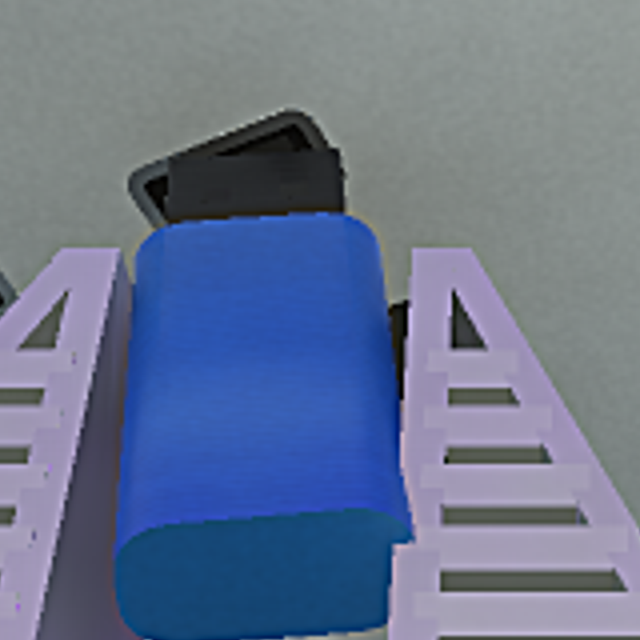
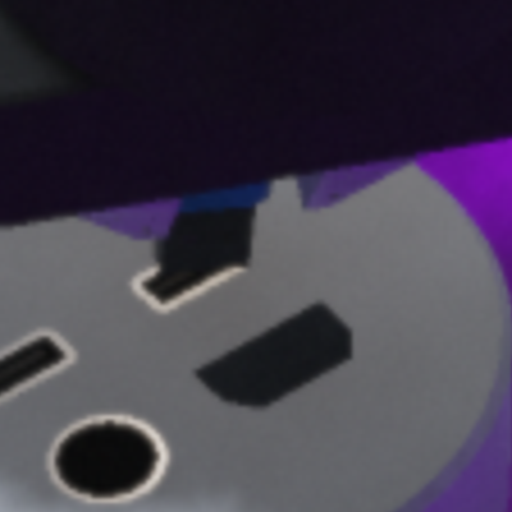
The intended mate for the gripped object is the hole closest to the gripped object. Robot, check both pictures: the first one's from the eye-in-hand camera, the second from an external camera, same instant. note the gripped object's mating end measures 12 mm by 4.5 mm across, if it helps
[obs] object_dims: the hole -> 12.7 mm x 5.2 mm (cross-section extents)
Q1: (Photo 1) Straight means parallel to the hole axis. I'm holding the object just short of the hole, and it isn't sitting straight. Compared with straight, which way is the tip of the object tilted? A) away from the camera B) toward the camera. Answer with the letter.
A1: A
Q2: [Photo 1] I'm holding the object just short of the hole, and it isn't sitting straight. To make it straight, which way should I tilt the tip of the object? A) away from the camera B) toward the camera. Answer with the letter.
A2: B
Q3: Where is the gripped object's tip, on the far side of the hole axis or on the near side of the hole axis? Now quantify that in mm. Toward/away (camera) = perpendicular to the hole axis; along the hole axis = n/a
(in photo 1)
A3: Near side, 1 mm
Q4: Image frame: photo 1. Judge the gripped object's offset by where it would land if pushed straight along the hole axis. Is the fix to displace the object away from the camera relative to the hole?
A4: Yes
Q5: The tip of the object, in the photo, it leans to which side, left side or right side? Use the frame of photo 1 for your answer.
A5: left
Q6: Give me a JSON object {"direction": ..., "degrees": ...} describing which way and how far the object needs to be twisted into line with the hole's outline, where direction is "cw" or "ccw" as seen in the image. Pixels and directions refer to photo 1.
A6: {"direction": "ccw", "degrees": 24}
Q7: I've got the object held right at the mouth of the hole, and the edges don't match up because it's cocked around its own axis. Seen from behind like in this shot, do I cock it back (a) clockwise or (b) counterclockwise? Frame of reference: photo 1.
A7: b
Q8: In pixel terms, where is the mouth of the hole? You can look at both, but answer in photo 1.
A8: (236, 181)
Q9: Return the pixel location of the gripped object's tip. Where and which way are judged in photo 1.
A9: (257, 180)
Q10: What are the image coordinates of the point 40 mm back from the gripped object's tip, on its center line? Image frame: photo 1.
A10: (267, 544)
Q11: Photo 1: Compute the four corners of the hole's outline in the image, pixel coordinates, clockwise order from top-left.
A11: (140, 183), (297, 121), (332, 178), (177, 238)
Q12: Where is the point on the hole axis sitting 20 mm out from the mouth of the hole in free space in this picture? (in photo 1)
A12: (198, 354)
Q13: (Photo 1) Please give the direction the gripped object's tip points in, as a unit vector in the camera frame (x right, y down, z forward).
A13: [-0.13, -0.57, 0.81]
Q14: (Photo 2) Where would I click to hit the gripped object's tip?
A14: (201, 261)
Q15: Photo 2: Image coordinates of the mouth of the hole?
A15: (189, 272)
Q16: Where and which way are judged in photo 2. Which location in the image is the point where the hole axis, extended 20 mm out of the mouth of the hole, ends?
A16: (184, 161)
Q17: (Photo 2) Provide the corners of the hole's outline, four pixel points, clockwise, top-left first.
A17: (138, 283), (217, 240), (241, 262), (162, 306)
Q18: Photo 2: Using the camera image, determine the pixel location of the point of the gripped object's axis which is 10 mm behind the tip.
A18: (207, 201)
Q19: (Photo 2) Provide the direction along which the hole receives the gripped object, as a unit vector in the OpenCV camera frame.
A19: [-0.03, 0.70, 0.72]
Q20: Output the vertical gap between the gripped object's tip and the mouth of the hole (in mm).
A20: 1 mm
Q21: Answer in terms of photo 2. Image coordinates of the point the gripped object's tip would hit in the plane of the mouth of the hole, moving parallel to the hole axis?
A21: (201, 266)
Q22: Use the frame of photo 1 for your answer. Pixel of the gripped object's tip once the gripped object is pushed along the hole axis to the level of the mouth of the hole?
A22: (258, 172)
